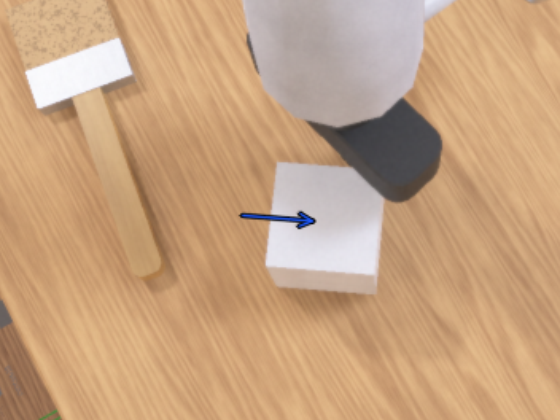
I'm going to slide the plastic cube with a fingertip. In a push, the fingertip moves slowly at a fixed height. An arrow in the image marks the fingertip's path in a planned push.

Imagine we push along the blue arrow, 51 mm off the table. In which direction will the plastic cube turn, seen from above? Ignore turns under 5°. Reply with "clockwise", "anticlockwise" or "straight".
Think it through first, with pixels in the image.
The push goes from [242, 215] to [312, 220].
In the image, it goes mostly right.
The center of mass is at [328, 230]. Projected to the push's height, it's at [326, 221].
The push's line passes through the center of mass.
Pushing right, through the center of mass, slides it with almost no turn.
Answer: straight
